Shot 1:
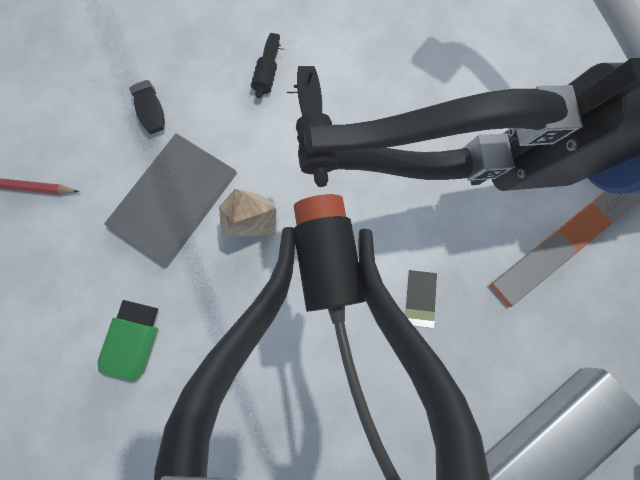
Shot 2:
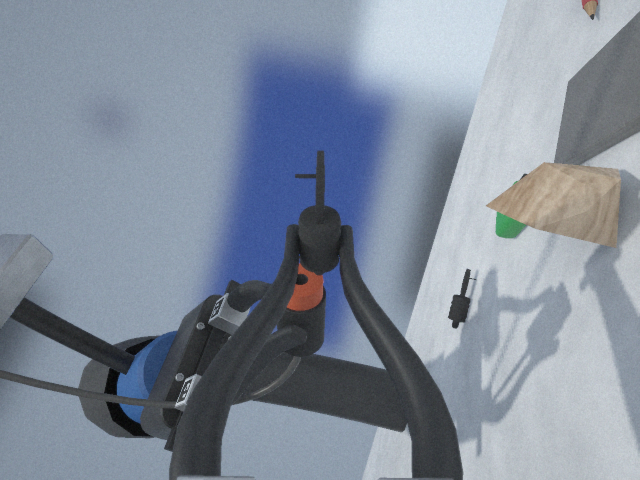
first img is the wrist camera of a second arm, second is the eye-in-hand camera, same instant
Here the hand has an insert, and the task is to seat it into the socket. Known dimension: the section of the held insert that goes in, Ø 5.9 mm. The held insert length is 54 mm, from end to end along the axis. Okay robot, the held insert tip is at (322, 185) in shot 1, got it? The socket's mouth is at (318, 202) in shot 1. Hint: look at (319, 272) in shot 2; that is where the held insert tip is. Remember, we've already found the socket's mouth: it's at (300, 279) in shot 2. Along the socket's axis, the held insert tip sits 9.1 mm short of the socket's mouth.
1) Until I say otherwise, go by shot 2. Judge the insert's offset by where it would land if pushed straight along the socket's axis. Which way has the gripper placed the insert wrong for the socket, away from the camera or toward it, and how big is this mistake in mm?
Toward the camera, 4.7 mm.
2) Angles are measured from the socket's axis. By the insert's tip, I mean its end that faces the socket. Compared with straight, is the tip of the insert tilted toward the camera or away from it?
The tip is tilted 2° away from the camera.
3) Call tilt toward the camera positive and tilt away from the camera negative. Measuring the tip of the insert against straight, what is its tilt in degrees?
-2°
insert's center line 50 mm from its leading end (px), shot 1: (307, 75)
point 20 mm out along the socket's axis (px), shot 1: (309, 154)
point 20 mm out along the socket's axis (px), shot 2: (299, 244)
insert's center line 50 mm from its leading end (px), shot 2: (320, 167)
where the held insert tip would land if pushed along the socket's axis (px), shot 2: (318, 287)
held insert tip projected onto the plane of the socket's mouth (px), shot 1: (325, 206)
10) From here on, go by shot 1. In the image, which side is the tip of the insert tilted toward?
Left
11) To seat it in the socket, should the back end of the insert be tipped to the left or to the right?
left
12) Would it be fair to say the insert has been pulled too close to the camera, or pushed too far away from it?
pushed
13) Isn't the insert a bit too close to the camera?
No
